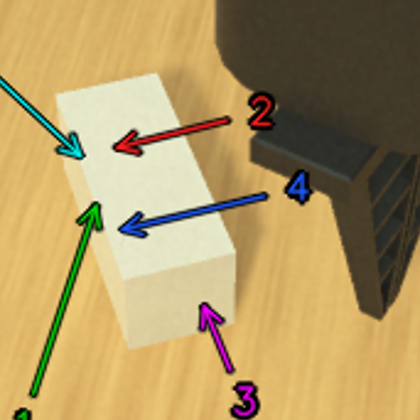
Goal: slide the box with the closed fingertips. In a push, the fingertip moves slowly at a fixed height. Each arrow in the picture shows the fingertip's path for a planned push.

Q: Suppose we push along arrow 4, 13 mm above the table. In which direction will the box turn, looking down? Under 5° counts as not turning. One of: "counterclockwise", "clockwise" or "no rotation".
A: clockwise
